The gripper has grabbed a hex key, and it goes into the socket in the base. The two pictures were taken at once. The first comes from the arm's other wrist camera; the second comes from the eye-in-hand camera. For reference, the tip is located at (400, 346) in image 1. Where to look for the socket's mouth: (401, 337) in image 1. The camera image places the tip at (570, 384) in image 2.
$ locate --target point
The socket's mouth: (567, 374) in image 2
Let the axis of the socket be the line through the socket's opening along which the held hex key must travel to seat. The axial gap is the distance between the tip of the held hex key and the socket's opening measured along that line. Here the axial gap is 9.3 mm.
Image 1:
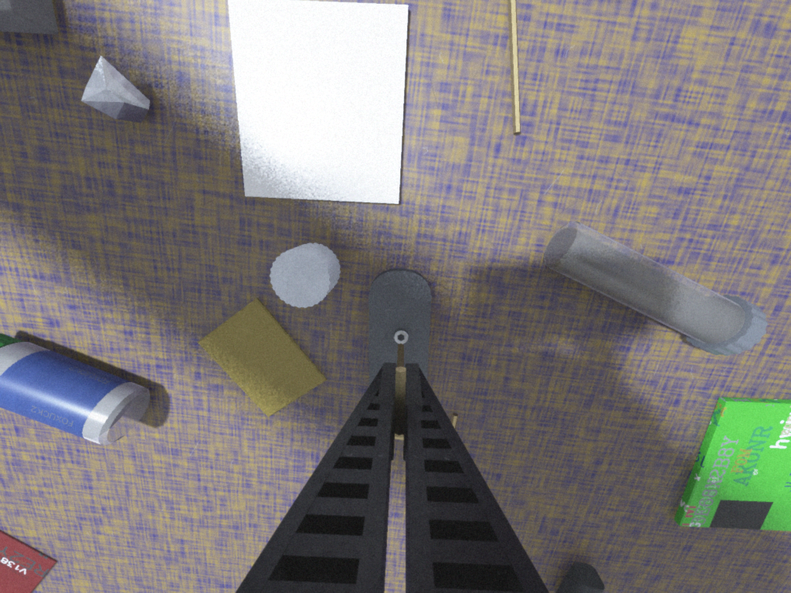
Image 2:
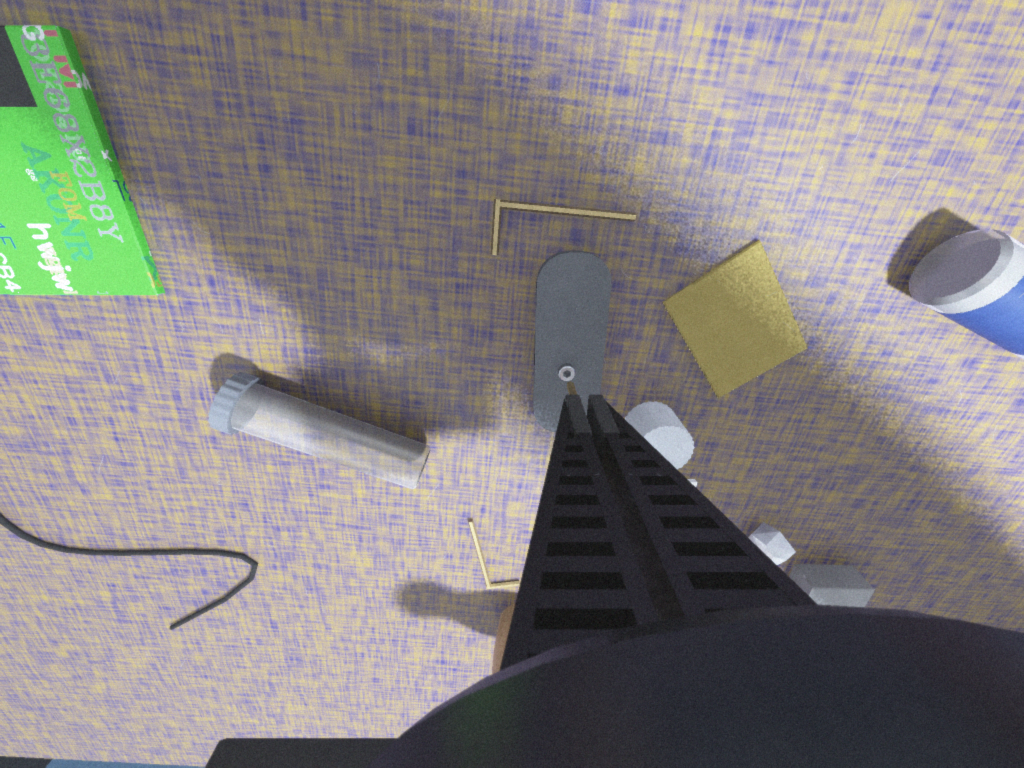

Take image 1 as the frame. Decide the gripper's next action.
It's lined up and straight, so slide it straight in.
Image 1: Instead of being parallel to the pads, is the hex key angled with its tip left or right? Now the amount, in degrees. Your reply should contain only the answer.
Left, 0.3°
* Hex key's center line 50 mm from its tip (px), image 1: (399, 424)
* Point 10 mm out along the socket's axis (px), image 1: (400, 347)
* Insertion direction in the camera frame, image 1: [0.03, -0.28, 0.96]
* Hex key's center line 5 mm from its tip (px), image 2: (571, 389)
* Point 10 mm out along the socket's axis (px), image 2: (570, 384)
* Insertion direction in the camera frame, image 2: [0.00, -0.43, 0.90]
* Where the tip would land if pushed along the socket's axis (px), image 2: (567, 374)
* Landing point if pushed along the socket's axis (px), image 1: (401, 337)
